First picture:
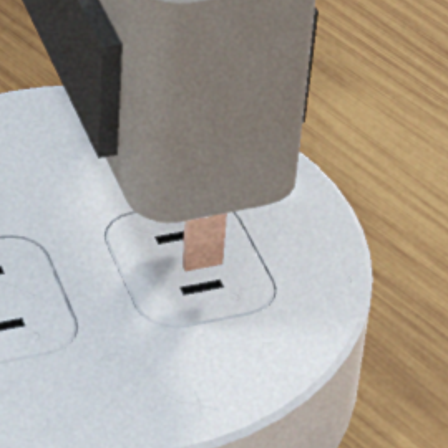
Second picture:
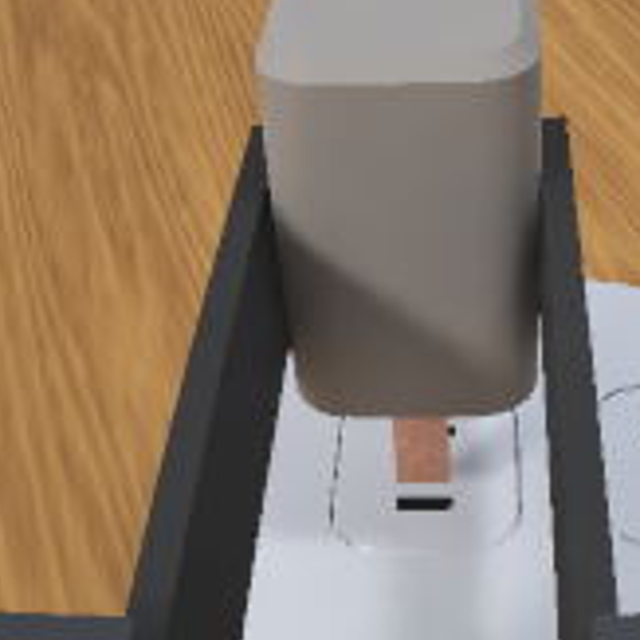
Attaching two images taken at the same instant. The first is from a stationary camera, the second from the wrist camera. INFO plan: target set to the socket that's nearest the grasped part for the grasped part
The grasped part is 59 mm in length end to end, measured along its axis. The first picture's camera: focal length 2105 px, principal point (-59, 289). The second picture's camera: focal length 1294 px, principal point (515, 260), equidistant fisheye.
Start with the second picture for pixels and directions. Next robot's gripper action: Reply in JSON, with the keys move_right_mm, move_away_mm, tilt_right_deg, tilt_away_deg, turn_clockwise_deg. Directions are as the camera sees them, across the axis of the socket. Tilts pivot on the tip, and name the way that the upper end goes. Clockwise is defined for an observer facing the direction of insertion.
{"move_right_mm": 0.0, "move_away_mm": 0.3, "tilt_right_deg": 0, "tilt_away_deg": 0, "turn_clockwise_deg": 0}
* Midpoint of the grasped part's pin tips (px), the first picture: (189, 241)
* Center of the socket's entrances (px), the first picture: (188, 261)
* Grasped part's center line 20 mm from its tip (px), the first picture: (195, 144)
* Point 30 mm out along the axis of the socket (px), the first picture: (198, 115)
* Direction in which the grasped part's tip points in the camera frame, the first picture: [0.03, 0.73, 0.68]
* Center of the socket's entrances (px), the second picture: (427, 466)
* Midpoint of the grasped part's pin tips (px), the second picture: (425, 444)
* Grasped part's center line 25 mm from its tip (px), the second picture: (415, 282)
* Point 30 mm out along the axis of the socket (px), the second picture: (415, 275)
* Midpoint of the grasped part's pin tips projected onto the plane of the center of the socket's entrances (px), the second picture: (427, 467)
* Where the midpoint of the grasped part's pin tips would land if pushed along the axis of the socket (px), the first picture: (188, 260)
